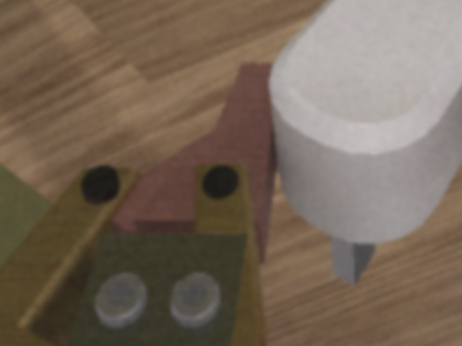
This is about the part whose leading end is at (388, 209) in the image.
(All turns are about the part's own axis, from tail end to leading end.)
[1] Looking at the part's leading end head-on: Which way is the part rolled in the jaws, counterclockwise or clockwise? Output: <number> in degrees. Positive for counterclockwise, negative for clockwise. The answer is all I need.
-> 30
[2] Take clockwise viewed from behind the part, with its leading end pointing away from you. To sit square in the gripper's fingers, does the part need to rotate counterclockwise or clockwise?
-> Counterclockwise
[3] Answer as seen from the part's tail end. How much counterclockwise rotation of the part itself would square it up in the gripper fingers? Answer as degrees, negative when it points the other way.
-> 30
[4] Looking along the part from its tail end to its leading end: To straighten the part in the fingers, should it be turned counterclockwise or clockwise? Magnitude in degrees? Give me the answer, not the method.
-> Counterclockwise, 30°
